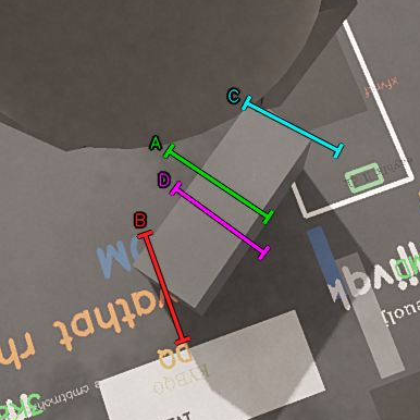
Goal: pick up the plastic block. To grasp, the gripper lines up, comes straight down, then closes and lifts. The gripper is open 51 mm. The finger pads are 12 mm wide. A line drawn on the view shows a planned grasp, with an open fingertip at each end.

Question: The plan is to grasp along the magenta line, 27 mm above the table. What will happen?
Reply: It's held firmly, and lifts cleanly.
